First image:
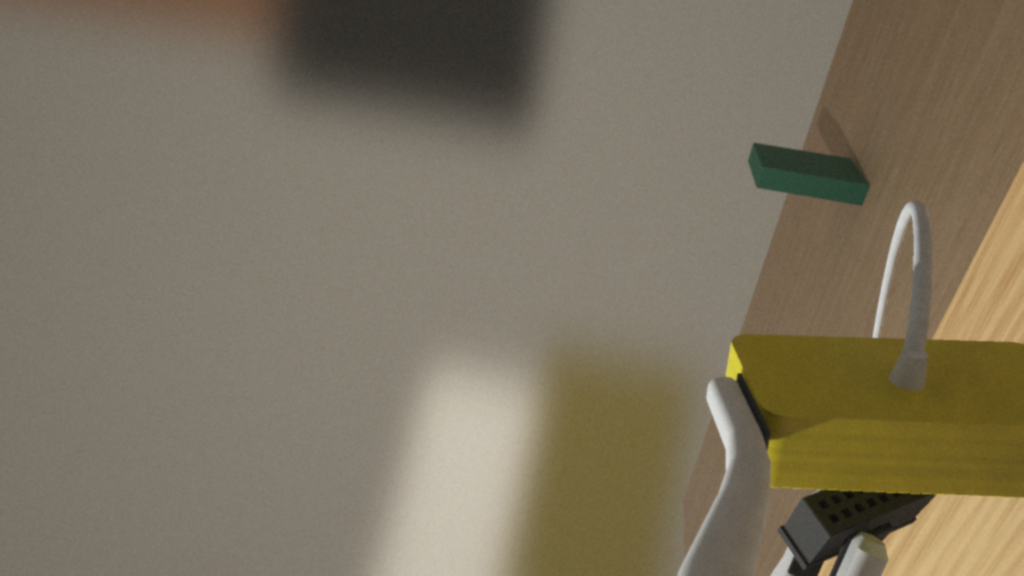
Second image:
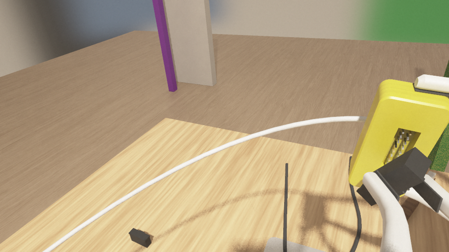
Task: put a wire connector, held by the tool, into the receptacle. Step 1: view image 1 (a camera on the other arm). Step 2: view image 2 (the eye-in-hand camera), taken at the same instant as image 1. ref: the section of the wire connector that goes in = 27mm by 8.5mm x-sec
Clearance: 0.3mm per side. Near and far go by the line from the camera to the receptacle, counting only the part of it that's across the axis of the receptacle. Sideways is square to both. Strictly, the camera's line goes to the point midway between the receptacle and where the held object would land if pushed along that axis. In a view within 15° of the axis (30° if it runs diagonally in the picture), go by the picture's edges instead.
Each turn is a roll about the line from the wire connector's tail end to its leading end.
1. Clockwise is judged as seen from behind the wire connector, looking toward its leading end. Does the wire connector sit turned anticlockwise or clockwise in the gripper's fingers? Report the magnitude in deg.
25° clockwise
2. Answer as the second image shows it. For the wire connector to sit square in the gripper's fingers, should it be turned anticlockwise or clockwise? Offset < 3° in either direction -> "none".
Anticlockwise
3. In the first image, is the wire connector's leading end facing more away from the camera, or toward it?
Toward
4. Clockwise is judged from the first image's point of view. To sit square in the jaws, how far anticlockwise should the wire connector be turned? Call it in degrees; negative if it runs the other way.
-25
